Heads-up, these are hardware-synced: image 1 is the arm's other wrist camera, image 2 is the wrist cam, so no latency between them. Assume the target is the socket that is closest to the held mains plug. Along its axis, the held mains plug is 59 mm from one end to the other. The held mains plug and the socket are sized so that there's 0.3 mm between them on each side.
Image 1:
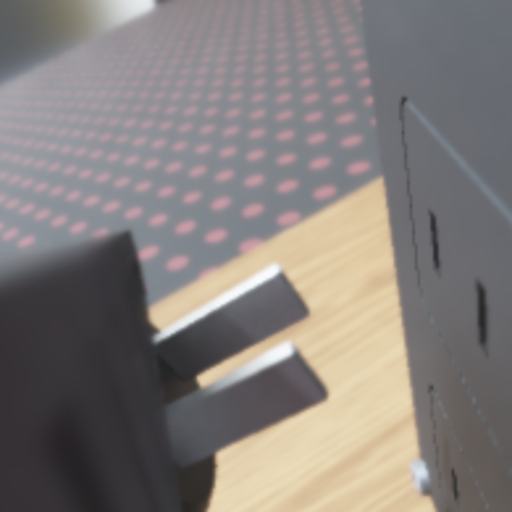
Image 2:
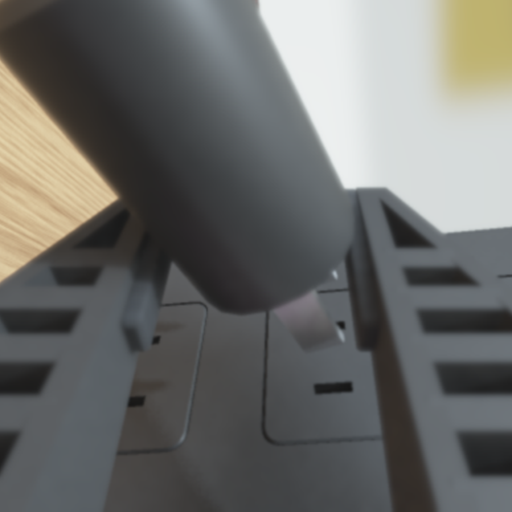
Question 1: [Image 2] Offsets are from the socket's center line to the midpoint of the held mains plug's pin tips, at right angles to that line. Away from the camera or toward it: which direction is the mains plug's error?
Toward the camera.
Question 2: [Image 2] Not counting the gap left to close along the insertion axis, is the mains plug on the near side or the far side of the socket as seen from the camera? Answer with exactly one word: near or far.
near
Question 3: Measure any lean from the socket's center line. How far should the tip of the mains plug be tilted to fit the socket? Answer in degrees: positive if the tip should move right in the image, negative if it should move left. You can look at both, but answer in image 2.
-18°
